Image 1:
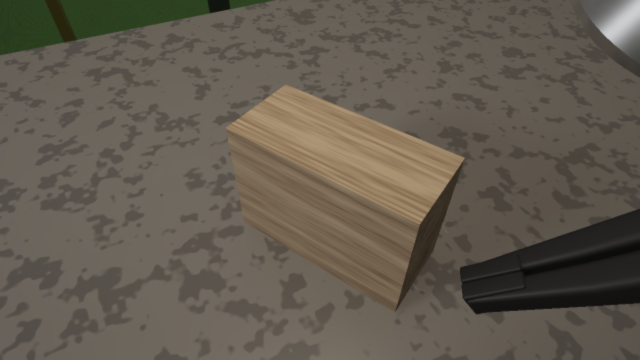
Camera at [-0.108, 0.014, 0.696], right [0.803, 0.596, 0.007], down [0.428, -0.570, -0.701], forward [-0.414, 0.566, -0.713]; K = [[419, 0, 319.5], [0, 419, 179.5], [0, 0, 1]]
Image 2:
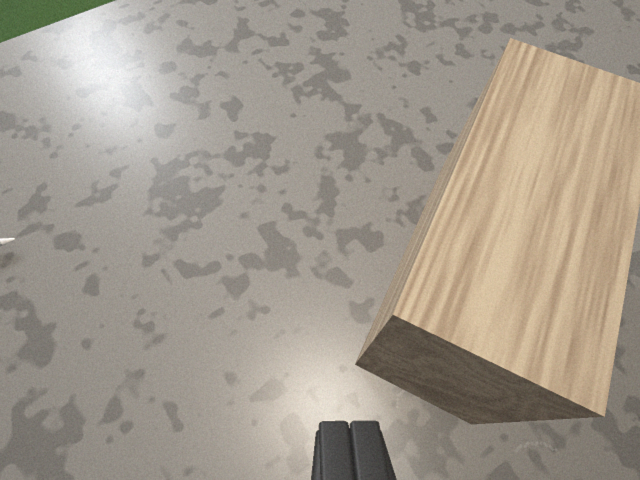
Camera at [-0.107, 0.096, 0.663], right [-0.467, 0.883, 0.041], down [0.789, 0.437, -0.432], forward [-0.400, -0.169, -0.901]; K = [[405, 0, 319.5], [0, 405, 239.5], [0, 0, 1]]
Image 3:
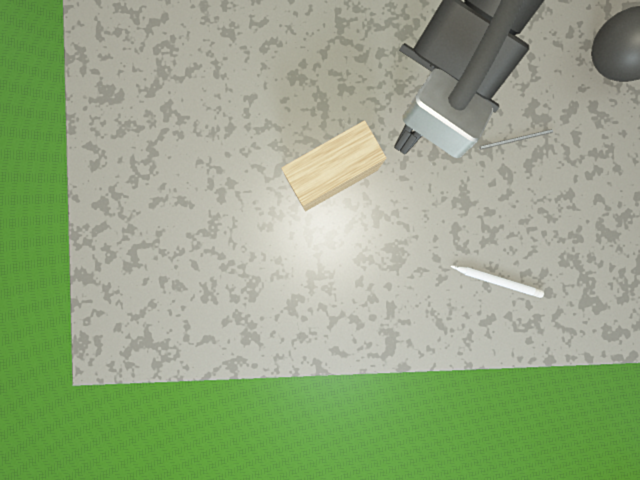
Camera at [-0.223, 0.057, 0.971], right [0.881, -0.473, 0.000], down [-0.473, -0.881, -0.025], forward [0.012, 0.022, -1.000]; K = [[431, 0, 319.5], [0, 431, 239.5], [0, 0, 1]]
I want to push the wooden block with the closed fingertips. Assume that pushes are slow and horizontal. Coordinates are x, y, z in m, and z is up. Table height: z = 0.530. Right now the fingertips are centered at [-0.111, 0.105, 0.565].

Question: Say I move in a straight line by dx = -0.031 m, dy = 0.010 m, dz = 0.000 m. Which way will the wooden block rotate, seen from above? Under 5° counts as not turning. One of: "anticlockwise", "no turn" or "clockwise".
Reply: no turn

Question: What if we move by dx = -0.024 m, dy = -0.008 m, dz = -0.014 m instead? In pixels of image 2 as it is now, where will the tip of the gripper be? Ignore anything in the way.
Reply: [354, 334]

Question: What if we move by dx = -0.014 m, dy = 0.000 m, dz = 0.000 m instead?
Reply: [373, 378]

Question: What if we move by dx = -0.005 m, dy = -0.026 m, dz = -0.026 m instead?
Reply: [265, 371]

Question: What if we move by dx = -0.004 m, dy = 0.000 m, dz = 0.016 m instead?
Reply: [366, 415]

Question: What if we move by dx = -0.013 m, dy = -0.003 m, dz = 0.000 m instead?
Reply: [360, 376]
